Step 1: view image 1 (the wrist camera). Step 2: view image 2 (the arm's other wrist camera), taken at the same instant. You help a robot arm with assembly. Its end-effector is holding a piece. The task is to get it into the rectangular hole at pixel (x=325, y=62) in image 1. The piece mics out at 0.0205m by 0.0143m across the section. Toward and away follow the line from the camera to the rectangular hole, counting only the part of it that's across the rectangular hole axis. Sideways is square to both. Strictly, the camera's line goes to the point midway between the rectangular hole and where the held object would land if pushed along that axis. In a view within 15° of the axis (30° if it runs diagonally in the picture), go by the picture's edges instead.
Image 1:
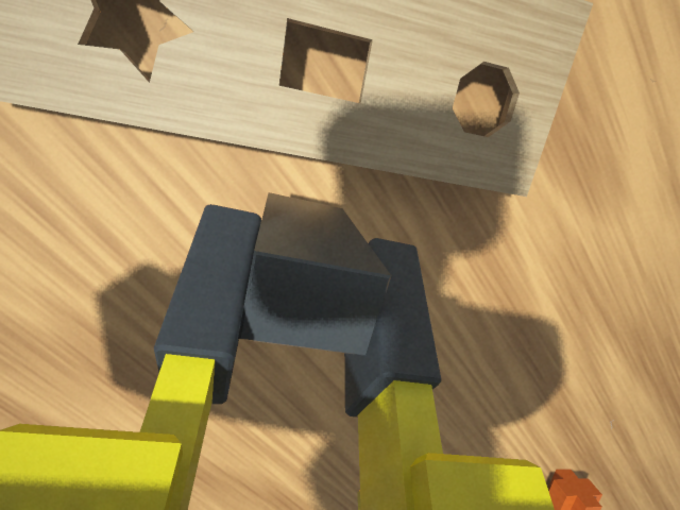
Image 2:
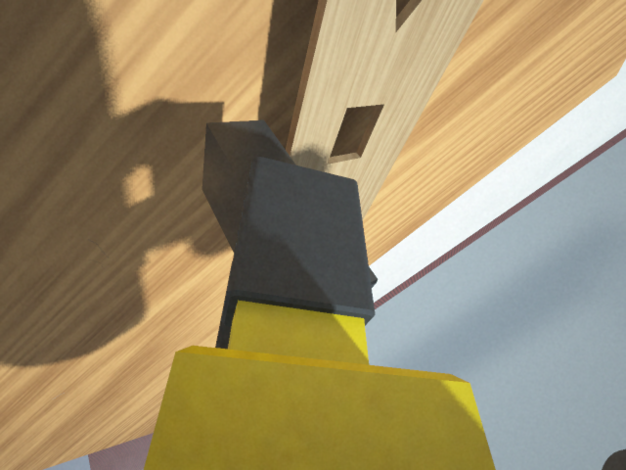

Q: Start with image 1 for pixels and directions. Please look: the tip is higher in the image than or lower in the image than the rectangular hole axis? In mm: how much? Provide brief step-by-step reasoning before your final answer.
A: Tip at (300, 225), rectangular hole at (325, 62)
Gap along the axis ≈ 0.2 mm
Pushed straight in, it lands at (300, 225)
Its miss has a component of 161.6 px toward the bottom of the picture
Scale that way ≈ 4.0 px/mm
Offset = 161.6 / 4.0 = 40.4 mm
=> lower, 40.4 mm
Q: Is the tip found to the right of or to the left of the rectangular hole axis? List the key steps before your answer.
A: Tip at (300, 225), rectangular hole at (325, 62)
Gap along the axis ≈ 0.2 mm
Pushed straight in, it lands at (300, 225)
Its miss has a component of 28.8 px to the left
Scale that way ≈ 3.84 px/mm
Offset = 28.8 / 3.84 = 7.5 mm
=> left
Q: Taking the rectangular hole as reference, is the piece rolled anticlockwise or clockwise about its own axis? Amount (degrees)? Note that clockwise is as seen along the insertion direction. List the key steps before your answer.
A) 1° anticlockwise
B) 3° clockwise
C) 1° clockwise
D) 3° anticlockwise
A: Across its tip, its midline runs from (263, 217) to (336, 232)
Matched to the rectangular hole, that would run from (263, 220) to (336, 230)
So it's rolled about 3° clockwise
=> B
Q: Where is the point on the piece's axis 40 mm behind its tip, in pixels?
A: (310, 283)
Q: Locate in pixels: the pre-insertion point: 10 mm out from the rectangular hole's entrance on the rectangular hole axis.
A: (330, 55)
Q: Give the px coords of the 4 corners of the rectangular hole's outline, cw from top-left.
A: (287, 17), (372, 39), (360, 103), (278, 85)
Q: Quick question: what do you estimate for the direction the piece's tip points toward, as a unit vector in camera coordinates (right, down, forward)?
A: [-0.14, -0.33, 0.93]
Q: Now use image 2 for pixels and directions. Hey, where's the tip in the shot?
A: (231, 155)
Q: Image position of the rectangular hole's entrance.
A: (354, 135)
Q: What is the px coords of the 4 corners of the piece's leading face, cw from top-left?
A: (205, 121), (263, 118), (250, 180), (201, 188)
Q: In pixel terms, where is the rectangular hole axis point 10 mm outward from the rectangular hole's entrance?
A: (372, 155)
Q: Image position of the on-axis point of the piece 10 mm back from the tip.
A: (246, 181)
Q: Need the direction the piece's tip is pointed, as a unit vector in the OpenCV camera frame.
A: [-0.49, -0.75, 0.45]
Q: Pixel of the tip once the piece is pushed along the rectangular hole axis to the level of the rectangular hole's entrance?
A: (230, 154)
